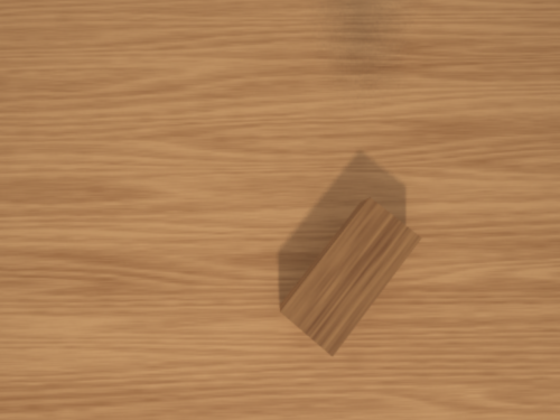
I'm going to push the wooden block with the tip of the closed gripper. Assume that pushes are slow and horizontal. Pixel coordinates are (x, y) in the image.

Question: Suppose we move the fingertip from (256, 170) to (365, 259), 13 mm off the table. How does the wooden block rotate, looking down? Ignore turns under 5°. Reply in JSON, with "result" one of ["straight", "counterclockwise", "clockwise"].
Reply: {"result": "clockwise"}
